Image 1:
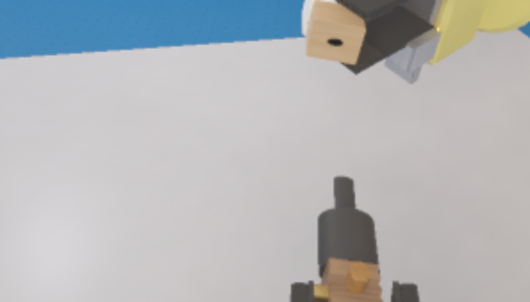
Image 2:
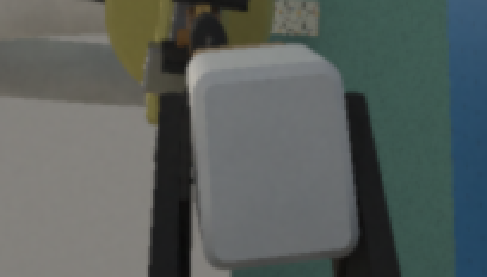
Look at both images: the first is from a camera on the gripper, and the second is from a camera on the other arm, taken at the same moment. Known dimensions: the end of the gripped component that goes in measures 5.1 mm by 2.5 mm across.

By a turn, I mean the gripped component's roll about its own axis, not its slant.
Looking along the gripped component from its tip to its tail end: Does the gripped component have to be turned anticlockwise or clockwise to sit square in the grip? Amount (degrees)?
Clockwise, 12 degrees

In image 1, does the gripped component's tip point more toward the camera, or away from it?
Away
